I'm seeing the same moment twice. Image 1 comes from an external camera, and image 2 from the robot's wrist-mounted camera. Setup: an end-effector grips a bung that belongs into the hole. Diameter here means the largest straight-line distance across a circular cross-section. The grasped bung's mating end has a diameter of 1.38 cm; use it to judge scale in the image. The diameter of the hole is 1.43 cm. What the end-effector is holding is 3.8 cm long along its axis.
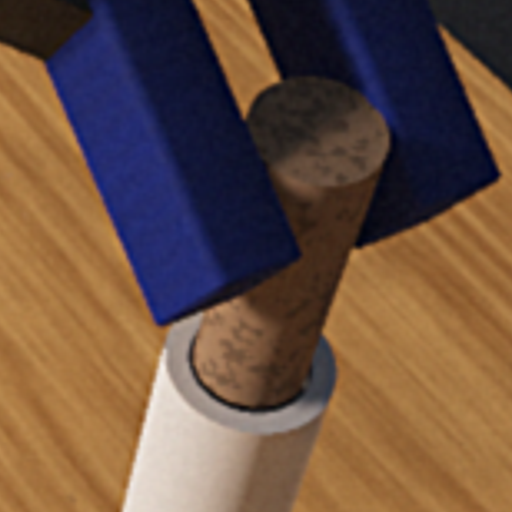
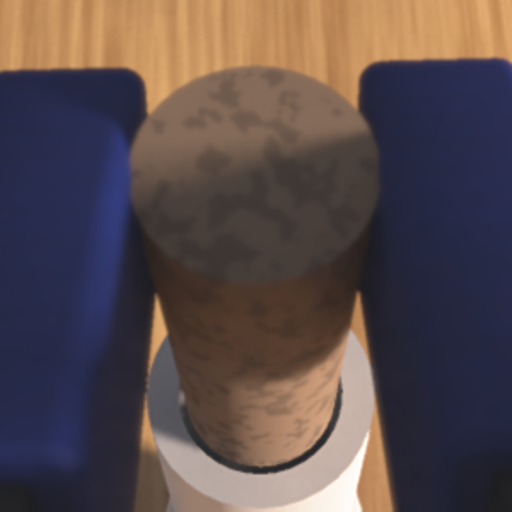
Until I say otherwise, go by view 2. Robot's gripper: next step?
It's lined up and straight, so slide it straight in.
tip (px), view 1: (250, 361)
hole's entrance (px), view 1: (250, 362)
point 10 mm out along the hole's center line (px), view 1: (267, 306)
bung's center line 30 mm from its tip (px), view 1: (302, 181)
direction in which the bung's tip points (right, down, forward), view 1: [-0.12, 0.53, 0.84]
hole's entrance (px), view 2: (260, 390)
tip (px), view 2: (260, 390)
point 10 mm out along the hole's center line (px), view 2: (259, 346)
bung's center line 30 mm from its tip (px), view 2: (256, 229)
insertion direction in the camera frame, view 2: [0.01, 0.57, 0.82]
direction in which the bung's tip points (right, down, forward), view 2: [0.01, 0.56, 0.83]
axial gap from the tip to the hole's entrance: 0.2 mm
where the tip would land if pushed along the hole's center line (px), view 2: (260, 391)
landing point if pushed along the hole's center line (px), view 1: (250, 362)
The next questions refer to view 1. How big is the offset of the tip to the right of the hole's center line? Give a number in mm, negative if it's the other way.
0.0
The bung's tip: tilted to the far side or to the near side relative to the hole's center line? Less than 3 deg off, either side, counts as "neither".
neither
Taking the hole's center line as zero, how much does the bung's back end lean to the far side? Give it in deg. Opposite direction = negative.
0.2
